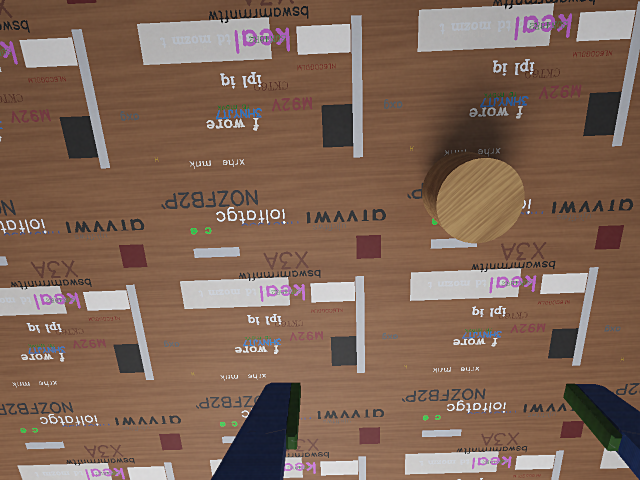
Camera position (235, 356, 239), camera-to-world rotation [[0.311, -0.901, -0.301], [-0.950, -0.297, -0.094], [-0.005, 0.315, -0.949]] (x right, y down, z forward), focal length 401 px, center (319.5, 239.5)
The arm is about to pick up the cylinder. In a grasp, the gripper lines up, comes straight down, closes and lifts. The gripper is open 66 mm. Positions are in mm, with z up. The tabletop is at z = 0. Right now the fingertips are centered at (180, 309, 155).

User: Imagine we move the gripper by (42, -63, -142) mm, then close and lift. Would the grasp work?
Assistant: No

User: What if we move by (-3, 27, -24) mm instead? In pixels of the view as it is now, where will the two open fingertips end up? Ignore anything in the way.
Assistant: (217, 321) and (434, 322)

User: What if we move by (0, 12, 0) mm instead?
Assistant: (254, 375) and (520, 376)
